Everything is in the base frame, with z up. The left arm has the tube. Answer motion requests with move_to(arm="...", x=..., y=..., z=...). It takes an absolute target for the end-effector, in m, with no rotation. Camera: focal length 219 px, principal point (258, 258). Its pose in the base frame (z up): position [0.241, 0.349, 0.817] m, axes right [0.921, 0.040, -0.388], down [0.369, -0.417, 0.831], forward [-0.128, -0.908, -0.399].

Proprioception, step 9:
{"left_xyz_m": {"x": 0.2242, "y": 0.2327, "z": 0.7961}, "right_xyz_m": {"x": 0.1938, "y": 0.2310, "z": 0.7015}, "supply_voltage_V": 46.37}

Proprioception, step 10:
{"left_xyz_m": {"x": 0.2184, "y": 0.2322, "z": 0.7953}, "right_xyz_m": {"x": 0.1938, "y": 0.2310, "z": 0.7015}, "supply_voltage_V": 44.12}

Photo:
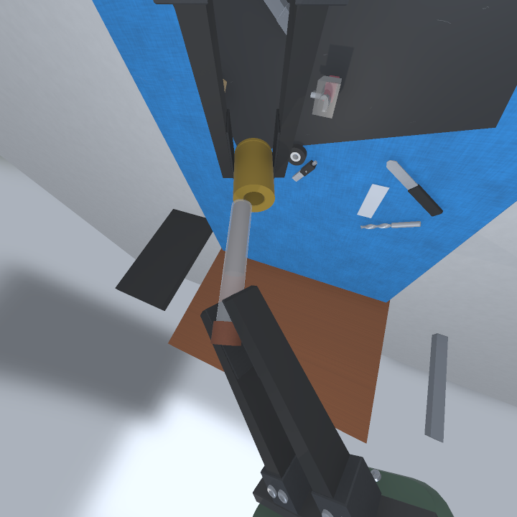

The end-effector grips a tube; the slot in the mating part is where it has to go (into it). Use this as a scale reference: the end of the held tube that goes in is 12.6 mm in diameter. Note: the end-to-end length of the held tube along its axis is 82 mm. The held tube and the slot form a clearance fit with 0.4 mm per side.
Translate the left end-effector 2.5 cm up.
move_to(arm="left", x=0.2184, y=0.2322, z=0.8203)
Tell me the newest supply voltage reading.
44.12 V
